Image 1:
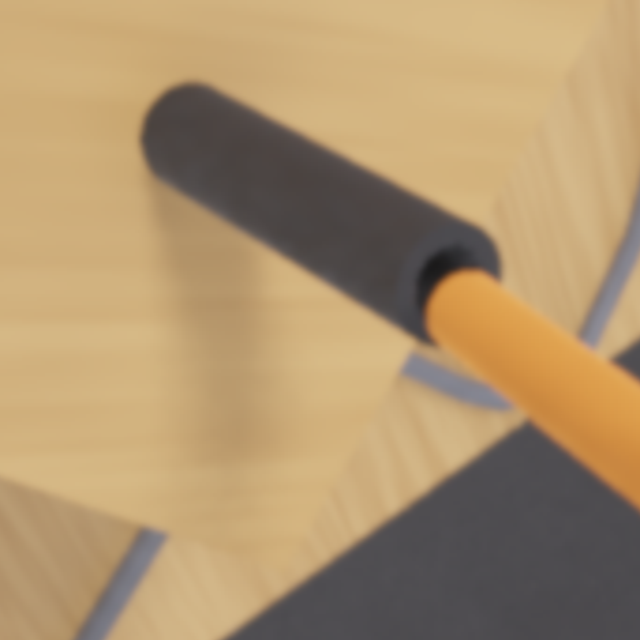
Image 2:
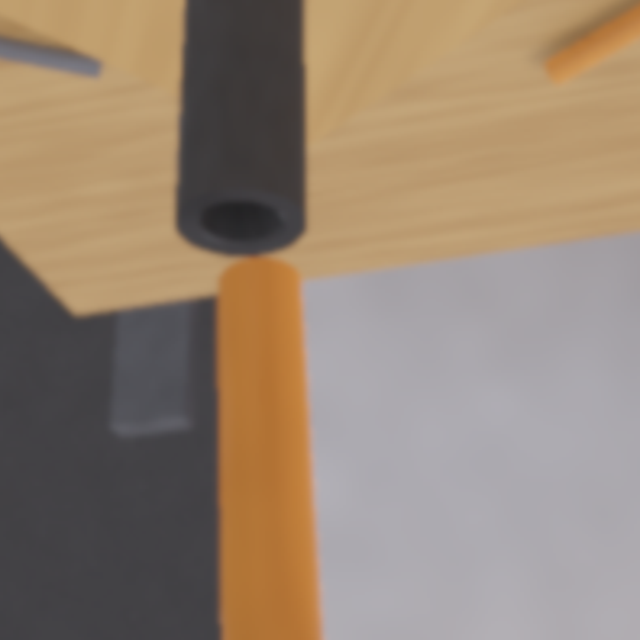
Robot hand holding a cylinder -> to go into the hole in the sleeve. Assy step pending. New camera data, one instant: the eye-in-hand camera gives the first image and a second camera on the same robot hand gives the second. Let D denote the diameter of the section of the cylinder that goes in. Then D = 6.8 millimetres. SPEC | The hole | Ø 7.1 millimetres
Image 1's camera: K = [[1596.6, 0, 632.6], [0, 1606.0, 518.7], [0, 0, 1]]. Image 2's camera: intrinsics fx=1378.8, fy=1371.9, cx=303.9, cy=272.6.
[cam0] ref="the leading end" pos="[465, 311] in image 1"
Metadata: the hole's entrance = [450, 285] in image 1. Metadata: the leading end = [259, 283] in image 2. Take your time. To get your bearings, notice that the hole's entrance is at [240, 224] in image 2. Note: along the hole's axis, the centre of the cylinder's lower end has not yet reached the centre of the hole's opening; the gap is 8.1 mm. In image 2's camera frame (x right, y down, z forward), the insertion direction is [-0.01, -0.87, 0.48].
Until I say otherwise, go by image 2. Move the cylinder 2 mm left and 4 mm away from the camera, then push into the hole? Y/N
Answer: No. Swing the cylinder's rear end 2° left and 9° away from the camera, pivoting on its leading end. Then make that move, and guide it straight in.
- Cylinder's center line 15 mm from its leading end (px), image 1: [555, 380]
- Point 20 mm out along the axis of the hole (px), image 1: [597, 369]
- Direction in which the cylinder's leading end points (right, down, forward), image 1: [-0.53, -0.44, 0.72]
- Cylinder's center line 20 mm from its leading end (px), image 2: [268, 502]
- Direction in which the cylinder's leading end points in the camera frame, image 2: [-0.05, -0.79, 0.62]
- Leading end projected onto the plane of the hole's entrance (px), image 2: [260, 198]
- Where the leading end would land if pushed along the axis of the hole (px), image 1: [409, 278]

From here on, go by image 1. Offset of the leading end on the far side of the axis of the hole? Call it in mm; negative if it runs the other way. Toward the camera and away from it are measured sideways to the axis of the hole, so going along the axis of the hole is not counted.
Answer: -4

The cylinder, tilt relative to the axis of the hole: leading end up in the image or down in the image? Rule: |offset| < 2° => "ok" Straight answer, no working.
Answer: Up

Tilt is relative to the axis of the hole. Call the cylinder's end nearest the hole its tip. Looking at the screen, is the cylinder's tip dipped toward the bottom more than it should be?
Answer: No
